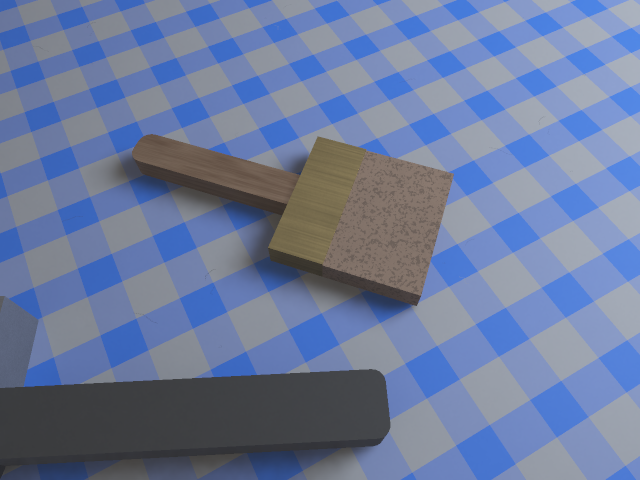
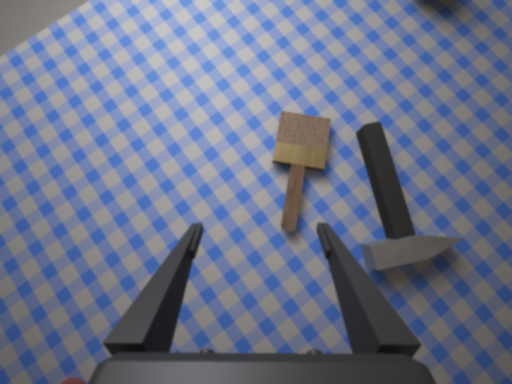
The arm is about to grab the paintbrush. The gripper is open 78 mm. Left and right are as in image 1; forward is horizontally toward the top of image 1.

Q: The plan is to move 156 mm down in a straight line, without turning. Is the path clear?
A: No
